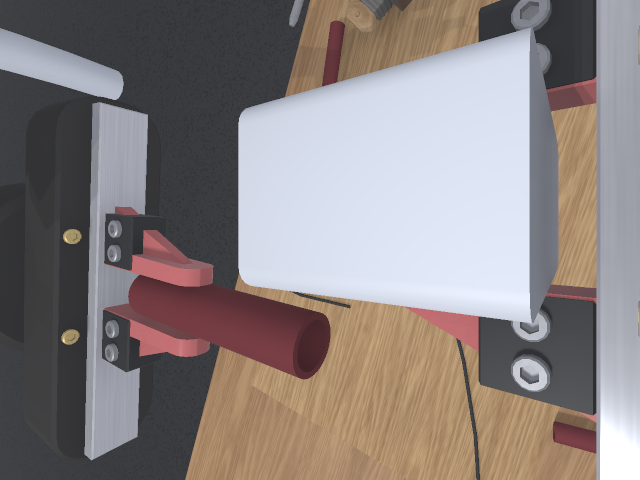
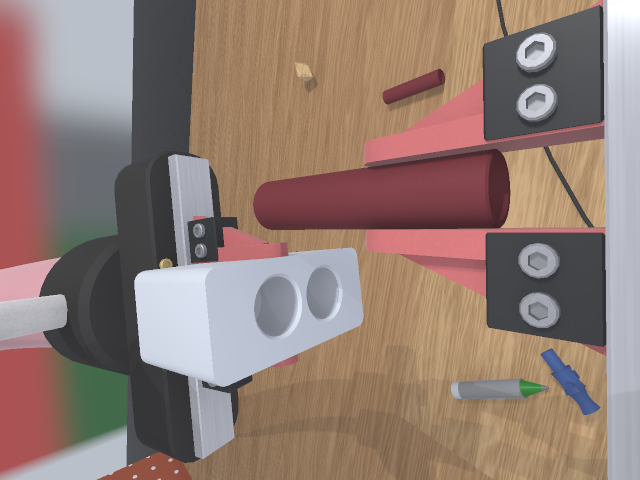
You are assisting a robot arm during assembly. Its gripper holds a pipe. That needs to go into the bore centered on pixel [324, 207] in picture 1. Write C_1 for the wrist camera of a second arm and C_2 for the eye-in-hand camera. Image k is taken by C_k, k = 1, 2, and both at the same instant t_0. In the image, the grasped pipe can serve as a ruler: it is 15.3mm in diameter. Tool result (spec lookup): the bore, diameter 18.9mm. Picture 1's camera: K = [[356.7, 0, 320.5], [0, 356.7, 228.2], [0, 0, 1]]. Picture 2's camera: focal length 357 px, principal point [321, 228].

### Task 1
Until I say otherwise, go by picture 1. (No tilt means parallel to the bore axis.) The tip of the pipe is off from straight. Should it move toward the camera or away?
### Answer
toward
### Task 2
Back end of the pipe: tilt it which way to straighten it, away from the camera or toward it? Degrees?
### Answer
Away from the camera, 3°
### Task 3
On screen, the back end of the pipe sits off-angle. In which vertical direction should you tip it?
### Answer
Down
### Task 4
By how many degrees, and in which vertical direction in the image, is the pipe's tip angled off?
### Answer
5° down
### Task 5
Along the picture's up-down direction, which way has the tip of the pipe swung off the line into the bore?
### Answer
Downward
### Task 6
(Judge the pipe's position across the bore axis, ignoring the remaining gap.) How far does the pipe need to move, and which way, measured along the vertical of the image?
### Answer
31.8 mm toward the top
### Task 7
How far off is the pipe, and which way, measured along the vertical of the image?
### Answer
31.8 mm toward the bottom
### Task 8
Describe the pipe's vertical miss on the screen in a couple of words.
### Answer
Too far down
